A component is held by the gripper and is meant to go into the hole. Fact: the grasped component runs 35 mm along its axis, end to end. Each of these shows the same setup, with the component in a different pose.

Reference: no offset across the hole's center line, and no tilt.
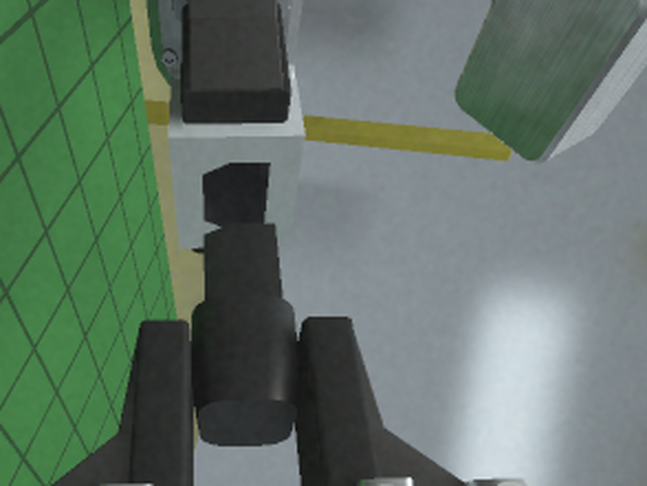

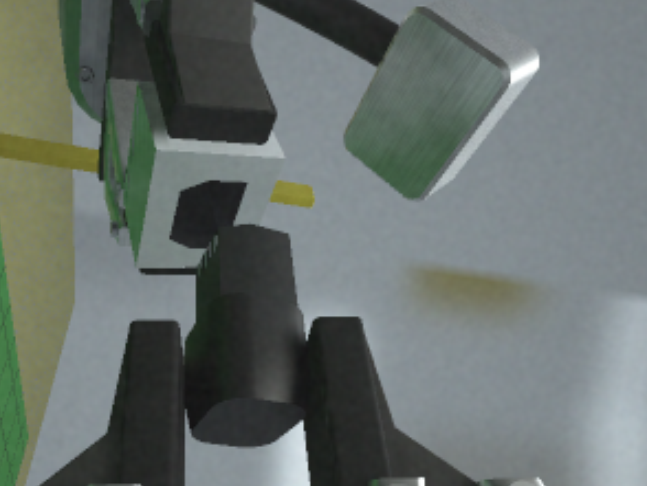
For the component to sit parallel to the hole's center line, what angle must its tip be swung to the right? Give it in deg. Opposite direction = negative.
-12.2
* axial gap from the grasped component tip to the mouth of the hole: 12.3 mm

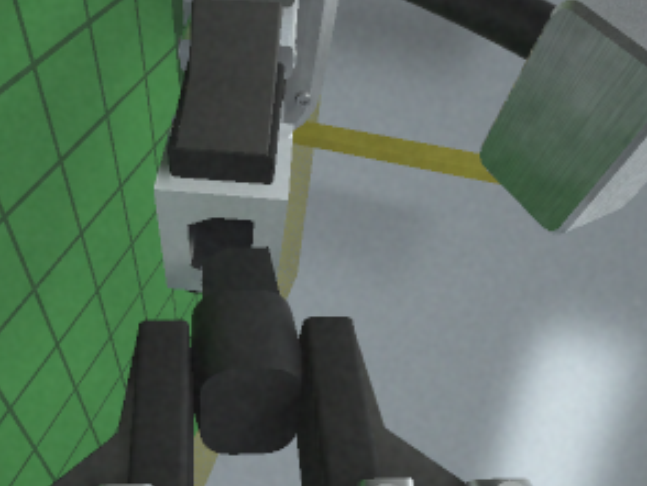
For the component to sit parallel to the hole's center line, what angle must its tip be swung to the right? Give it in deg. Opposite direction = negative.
7.7
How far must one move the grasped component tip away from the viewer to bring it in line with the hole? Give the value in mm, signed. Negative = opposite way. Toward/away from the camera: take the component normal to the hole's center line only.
-0.4
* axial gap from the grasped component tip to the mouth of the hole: 8.6 mm

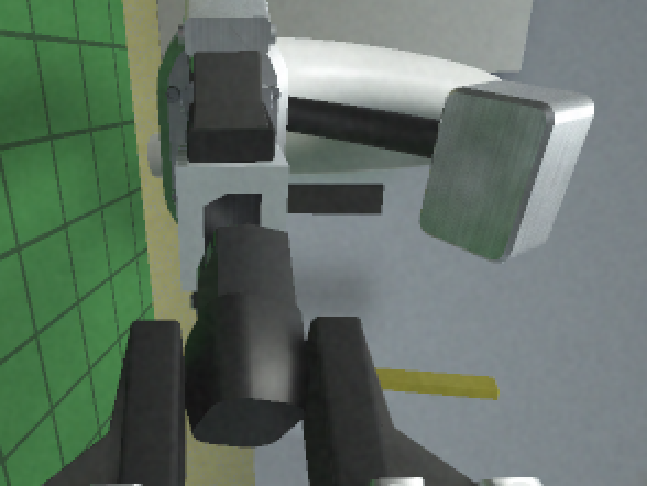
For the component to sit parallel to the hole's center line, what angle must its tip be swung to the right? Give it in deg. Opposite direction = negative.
-3.0
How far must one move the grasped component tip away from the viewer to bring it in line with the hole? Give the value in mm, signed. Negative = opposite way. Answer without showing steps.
4.3
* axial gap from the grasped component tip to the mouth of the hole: 23.8 mm

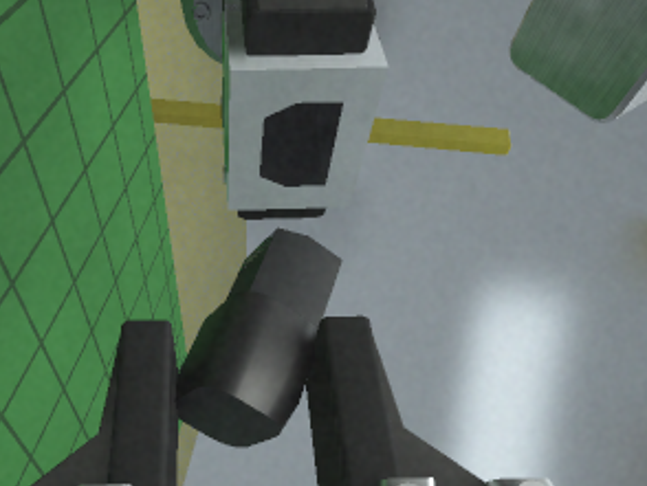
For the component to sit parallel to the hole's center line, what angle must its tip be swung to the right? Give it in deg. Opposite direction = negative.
-22.3
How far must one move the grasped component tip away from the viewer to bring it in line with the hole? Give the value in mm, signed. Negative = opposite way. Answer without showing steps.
-13.9
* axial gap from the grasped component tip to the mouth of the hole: 14.3 mm

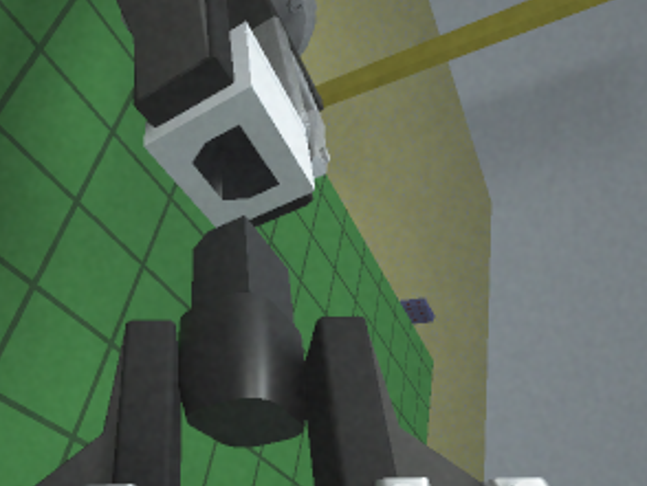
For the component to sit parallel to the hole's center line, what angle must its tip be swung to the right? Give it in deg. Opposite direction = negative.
0.0
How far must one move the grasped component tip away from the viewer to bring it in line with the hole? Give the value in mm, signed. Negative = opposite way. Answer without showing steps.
0.0
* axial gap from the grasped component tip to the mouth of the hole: 23.8 mm

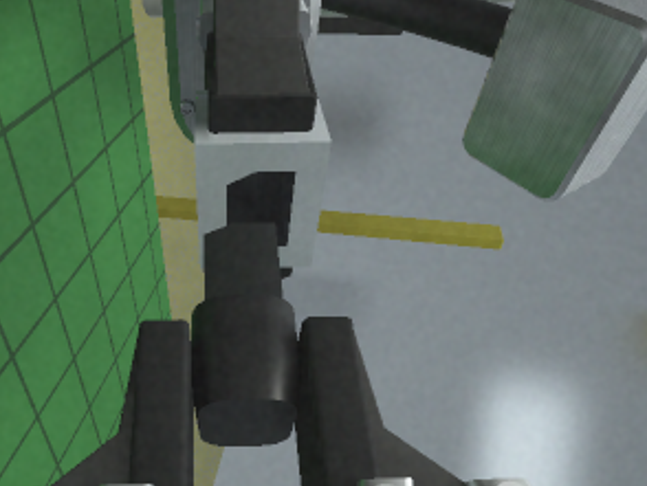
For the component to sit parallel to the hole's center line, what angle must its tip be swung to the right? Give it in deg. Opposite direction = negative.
-1.0
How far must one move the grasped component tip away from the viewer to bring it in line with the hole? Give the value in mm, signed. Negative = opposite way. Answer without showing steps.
-1.0
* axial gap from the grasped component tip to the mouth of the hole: 11.6 mm

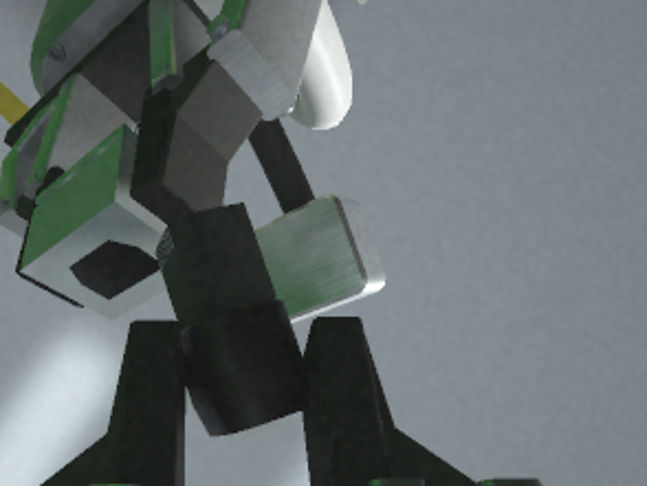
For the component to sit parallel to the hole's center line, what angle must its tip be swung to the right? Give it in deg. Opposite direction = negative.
20.4
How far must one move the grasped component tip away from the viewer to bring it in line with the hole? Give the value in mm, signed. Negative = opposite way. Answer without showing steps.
20.8
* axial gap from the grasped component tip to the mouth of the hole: 6.7 mm
